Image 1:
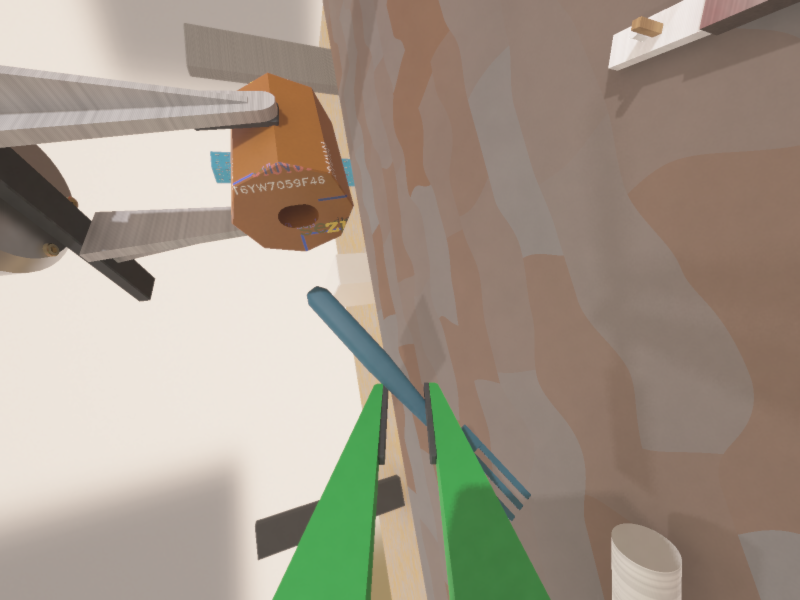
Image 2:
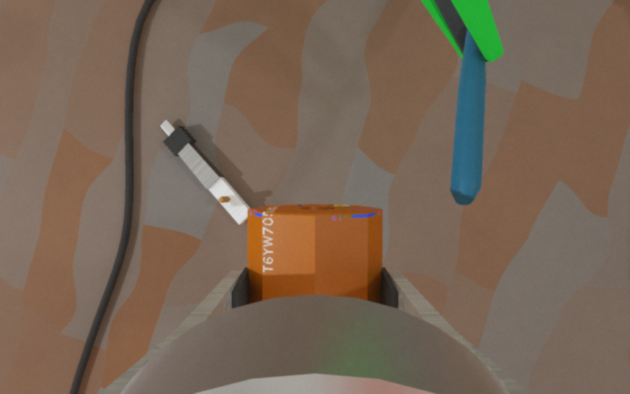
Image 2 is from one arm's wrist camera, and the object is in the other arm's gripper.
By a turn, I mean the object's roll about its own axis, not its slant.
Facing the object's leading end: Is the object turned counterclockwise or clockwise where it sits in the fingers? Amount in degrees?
counterclockwise, 10°
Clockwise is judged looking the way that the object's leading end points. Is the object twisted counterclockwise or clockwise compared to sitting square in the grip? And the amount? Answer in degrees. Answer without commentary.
clockwise, 10°
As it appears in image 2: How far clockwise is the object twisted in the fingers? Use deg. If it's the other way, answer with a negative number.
-10
